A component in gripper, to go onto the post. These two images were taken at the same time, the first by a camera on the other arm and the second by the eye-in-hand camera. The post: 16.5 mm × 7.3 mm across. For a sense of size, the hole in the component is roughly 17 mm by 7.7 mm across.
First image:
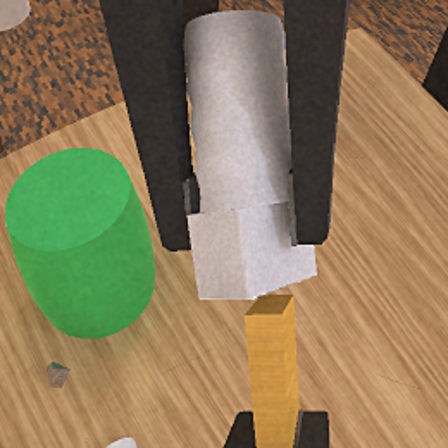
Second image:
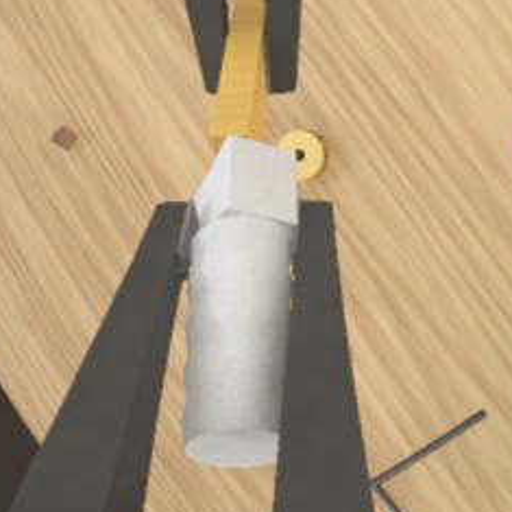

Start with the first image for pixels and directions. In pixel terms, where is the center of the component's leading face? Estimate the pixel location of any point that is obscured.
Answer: (259, 286)

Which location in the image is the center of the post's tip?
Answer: (270, 304)

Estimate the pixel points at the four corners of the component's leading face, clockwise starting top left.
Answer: (196, 300), (267, 275), (318, 275), (250, 300)

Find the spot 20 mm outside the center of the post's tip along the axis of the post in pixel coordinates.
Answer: (265, 205)

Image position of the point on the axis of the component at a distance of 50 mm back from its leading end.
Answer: (235, 42)

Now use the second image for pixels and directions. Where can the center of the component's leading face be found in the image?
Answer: (242, 178)

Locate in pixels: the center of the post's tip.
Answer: (234, 163)

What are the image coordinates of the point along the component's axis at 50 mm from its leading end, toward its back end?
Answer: (238, 426)

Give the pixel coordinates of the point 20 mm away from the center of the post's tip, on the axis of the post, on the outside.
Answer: (223, 248)

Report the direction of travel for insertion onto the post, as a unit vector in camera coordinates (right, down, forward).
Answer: [0.00, -0.79, 0.61]

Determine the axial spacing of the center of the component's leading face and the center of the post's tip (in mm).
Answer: 3.7 mm

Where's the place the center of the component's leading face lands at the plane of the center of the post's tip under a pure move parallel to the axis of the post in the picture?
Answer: (244, 163)

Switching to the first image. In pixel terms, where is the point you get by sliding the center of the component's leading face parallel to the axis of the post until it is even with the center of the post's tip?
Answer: (260, 304)

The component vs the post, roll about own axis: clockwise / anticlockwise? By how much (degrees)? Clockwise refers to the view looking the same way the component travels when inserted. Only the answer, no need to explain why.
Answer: clockwise, 28 degrees

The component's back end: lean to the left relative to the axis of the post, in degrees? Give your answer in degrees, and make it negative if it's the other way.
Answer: 4

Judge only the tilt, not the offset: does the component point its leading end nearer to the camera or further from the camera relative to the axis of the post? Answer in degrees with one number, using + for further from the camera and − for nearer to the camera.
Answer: -2

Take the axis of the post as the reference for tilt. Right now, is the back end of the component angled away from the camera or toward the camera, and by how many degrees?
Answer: Away from the camera, 2 degrees

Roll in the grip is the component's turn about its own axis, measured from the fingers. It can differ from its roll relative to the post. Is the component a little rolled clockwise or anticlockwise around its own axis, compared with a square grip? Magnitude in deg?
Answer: clockwise, 28 degrees
